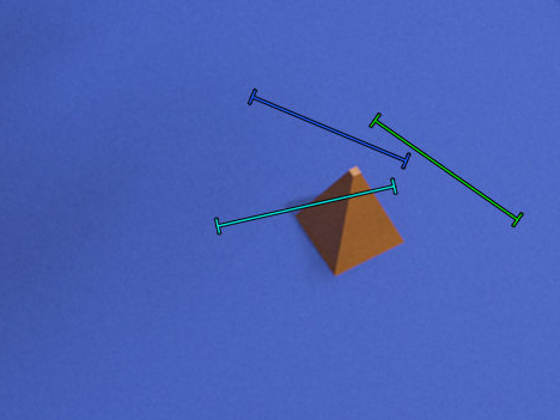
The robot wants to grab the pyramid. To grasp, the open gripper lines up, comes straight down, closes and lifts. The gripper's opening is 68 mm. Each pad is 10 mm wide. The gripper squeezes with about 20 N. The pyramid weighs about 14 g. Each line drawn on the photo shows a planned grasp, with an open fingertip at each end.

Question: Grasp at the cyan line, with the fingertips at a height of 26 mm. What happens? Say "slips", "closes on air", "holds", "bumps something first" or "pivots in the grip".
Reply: holds
